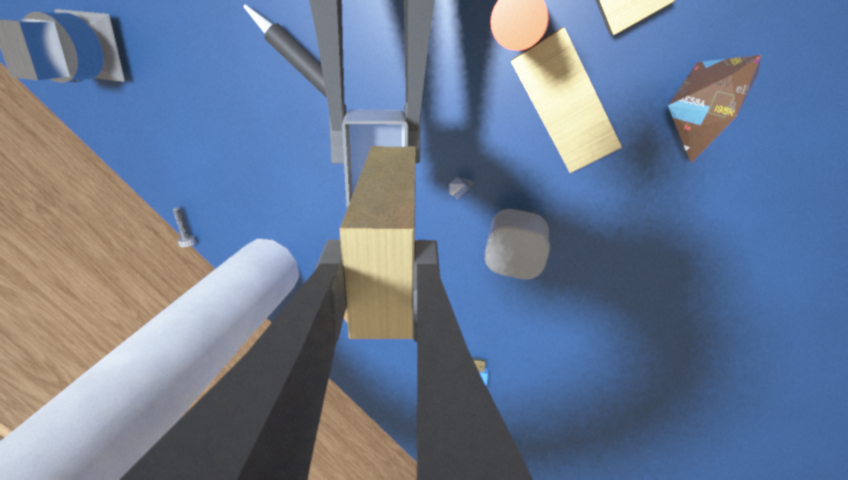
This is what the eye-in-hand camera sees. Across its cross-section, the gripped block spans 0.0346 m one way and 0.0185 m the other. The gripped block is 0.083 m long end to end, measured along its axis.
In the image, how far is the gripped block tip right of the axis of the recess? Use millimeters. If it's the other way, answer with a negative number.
7.7
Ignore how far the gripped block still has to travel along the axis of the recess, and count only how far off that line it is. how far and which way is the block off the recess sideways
7.7 mm right
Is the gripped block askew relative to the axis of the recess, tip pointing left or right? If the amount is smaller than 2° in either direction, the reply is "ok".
Right
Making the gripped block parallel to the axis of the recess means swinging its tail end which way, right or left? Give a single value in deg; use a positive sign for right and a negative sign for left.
4.6
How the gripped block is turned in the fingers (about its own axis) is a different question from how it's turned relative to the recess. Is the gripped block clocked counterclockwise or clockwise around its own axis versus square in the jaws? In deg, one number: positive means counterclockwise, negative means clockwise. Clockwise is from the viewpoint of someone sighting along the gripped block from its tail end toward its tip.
0.0
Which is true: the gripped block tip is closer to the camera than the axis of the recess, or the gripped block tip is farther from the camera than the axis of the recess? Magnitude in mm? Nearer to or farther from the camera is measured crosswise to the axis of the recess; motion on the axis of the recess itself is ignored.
4.5 mm farther
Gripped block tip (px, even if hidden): (394, 185)
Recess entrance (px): (376, 171)
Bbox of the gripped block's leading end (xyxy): [372, 147, 414, 220]
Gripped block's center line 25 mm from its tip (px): (391, 206)
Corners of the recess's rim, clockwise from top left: (344, 123), (404, 124), (404, 213), (349, 214)
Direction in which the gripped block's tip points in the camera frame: [-0.01, -0.45, 0.90]
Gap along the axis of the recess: 6.6 mm
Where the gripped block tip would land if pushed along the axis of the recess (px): (393, 180)
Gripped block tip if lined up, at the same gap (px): (376, 175)
